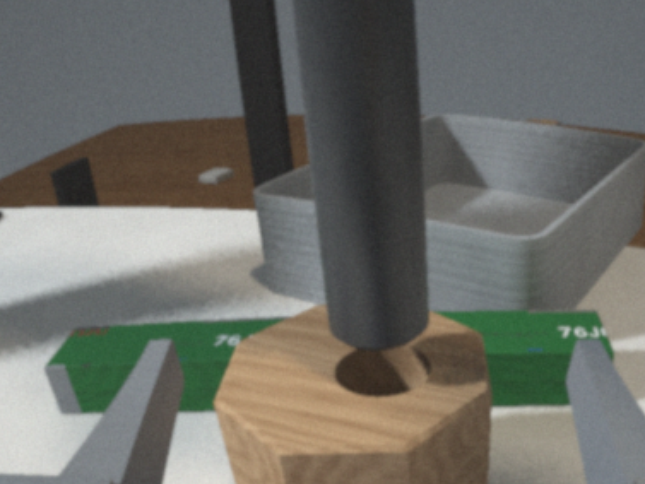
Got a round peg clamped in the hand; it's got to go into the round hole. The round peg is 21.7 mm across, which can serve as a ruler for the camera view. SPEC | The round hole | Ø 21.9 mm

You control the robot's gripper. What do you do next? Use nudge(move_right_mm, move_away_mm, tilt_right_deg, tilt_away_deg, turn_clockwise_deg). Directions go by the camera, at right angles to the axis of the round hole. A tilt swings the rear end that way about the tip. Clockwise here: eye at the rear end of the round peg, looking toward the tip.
nudge(0.0, 0.0, 0, 0, 0)
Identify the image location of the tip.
[379, 329]
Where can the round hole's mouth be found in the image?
[382, 368]
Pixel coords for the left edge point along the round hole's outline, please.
[334, 372]
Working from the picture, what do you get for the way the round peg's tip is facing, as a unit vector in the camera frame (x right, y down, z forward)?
[0.07, 0.81, 0.59]
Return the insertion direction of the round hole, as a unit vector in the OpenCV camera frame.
[0.07, 0.81, 0.59]
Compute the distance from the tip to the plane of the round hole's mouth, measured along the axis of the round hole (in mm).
10.2 mm
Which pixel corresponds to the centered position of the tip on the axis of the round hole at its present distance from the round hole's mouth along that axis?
[379, 329]
